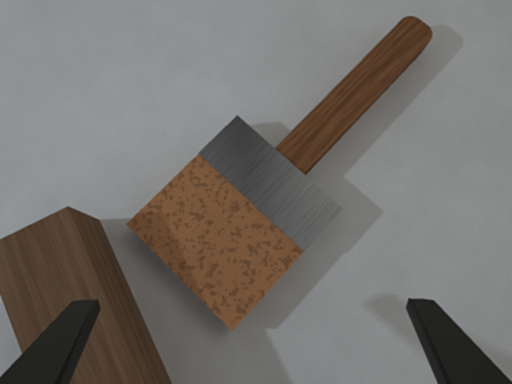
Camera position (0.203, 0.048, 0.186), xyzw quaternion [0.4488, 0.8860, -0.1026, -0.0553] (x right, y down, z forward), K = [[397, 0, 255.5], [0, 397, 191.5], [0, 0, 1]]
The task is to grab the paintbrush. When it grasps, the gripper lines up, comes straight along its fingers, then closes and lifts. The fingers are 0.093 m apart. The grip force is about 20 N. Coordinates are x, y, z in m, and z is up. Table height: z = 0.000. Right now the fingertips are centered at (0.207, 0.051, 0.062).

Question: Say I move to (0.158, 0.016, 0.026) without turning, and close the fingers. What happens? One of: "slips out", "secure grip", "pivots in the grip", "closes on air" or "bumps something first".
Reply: closes on air

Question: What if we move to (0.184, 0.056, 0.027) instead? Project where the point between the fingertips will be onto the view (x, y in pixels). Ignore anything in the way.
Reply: (297, 258)

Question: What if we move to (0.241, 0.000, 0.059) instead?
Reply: (54, 293)

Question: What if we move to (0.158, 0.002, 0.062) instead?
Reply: (223, 96)

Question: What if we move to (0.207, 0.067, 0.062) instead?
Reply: (297, 336)

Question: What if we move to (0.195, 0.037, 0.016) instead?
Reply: (244, 254)

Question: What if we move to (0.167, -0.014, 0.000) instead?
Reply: (194, 150)
